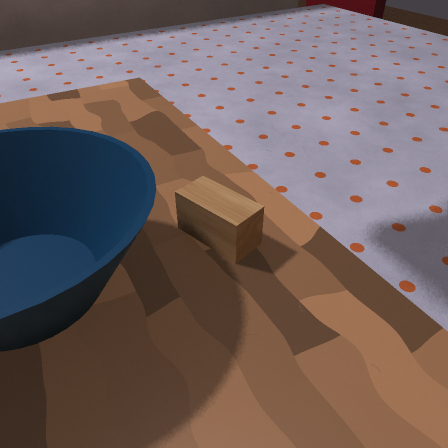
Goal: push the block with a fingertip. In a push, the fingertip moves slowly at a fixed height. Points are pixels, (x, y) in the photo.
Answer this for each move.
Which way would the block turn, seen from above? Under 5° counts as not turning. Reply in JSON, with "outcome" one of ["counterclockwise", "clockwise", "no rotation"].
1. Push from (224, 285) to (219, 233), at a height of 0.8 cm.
{"outcome": "counterclockwise"}
